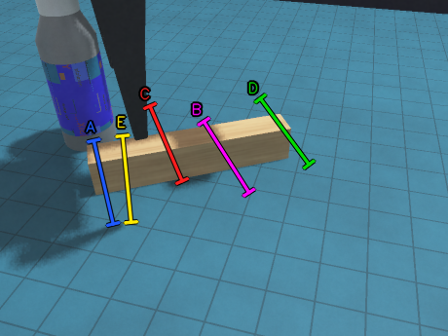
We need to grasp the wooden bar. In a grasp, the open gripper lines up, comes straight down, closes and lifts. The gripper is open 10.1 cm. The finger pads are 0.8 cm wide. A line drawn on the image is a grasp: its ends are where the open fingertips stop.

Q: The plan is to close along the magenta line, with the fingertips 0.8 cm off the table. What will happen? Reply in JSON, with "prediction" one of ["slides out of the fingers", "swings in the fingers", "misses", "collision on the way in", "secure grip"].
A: {"prediction": "secure grip"}
